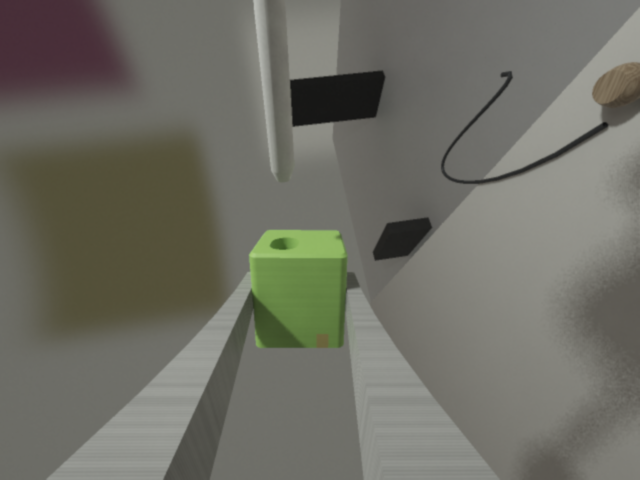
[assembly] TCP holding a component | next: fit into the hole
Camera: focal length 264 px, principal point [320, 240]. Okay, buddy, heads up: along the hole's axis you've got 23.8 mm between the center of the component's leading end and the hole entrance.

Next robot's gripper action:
Swing the component's rear end 3 deg right and 15 deg away from the camera, pivoting on its leading end. Roll it 6 deg counterclockwise, as seen from its rear end. Then push it straight in.
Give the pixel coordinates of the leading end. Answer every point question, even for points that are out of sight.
[284, 179]
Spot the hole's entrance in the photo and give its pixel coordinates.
[284, 243]
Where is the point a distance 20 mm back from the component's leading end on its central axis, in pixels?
[279, 116]
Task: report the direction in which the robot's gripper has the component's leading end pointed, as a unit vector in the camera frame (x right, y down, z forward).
[0.00, 0.84, 0.54]
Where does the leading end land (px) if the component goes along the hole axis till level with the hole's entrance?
[286, 243]
